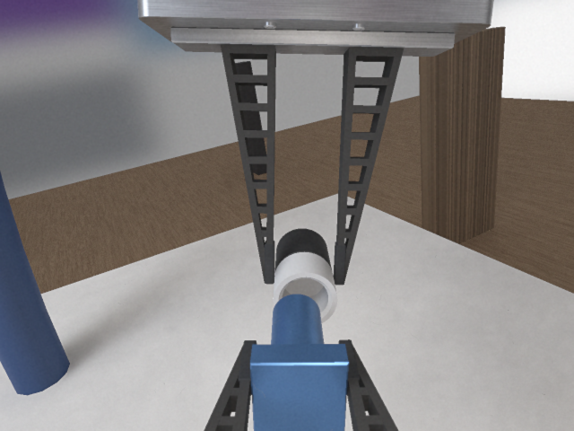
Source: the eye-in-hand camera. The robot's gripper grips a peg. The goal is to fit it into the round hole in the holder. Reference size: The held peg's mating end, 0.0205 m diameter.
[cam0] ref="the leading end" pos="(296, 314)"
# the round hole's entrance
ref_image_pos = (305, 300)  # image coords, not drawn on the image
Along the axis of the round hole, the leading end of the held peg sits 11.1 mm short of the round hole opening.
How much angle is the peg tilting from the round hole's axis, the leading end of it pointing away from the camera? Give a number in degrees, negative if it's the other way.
0
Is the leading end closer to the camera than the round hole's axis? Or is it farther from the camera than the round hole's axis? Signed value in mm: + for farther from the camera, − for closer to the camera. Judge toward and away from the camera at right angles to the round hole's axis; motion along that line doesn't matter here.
-0.7
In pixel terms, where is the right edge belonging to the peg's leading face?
(320, 313)
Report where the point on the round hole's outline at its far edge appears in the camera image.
(306, 320)
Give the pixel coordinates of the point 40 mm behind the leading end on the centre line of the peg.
(298, 384)
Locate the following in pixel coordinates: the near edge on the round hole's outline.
(304, 280)
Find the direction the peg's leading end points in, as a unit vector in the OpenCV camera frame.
[0.00, -0.36, 0.93]
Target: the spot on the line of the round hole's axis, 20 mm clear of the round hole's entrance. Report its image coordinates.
(307, 328)
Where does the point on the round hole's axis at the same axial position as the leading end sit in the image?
(306, 315)
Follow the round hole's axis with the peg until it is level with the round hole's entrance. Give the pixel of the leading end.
(295, 300)
